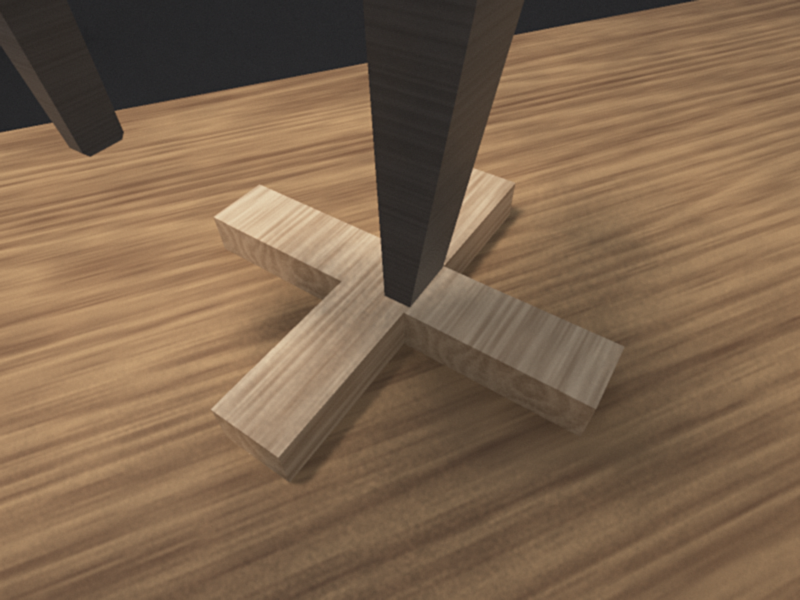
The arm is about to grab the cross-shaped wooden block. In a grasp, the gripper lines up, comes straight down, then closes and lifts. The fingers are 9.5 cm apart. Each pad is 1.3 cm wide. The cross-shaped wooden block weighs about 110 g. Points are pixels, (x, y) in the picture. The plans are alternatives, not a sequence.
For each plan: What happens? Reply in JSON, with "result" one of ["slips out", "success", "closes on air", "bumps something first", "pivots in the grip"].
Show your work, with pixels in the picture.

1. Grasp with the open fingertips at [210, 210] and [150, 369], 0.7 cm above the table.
Way in: clear.
Between the pads: nothing. They close 0.3 cm to the side of it.
Answer: {"result": "closes on air"}

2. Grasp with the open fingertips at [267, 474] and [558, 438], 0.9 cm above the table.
Way in: a finger hits the cross-shaped wooden block at [261, 444].
Answer: {"result": "bumps something first"}

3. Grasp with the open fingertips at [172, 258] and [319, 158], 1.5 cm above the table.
Way in: clear.
The fingers overlap it by 0.5 cm from their tips.
Width at the pads: 2.9 cm
Once gripped, the pads press on it head-on.
Weight: about 110 g
Center of mass: [393, 290], 8.6 cm horizontally from the middle of where it's gripped
The pads can hold that.
Answer: {"result": "success"}
